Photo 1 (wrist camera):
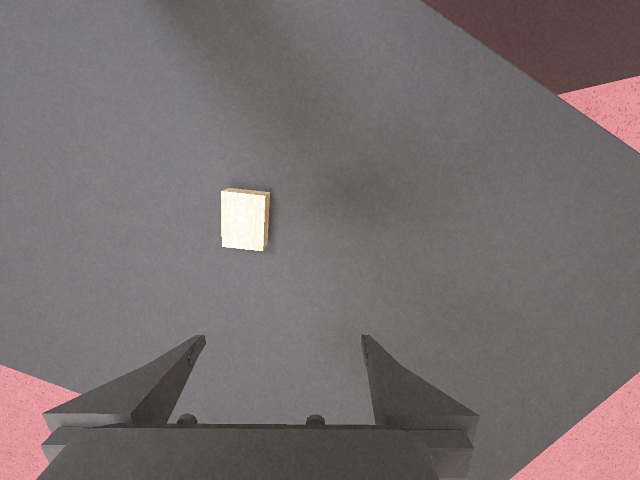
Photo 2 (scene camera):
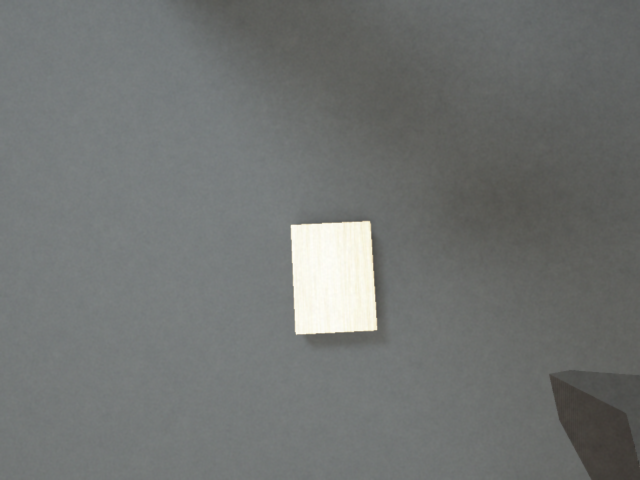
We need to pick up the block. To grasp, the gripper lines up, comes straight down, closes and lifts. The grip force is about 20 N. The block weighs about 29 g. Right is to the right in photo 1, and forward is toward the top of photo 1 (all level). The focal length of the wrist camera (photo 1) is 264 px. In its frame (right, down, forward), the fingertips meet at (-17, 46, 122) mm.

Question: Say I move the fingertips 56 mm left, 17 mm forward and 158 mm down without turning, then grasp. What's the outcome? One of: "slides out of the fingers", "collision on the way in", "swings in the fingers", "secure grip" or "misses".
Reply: secure grip
